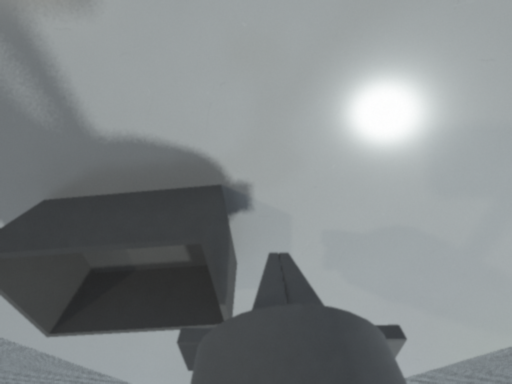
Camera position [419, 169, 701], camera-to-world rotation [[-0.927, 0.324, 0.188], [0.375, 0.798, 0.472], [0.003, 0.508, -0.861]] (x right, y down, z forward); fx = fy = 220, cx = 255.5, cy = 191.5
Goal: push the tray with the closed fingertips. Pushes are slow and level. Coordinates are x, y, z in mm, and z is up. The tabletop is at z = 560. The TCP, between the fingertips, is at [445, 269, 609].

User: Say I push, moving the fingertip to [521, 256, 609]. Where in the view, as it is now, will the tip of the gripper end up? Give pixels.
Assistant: [158, 278]

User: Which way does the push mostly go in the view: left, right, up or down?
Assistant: left

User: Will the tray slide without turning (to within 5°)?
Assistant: Yes.
